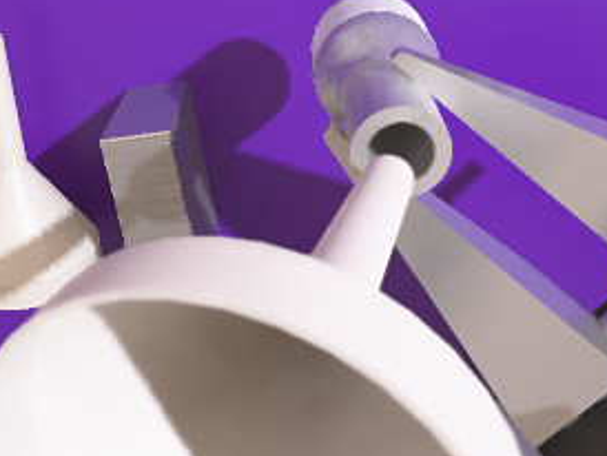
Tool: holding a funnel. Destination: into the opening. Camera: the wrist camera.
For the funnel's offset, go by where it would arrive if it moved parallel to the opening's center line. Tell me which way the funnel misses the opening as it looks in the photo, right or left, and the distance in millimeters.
Left, 3.4 millimeters
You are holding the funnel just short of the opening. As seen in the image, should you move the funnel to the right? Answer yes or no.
Yes
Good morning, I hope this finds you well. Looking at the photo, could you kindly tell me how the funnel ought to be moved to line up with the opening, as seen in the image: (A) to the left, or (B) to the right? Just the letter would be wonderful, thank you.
B
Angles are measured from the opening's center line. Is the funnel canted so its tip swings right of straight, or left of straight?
Right
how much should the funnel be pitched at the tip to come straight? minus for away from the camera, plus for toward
+6°
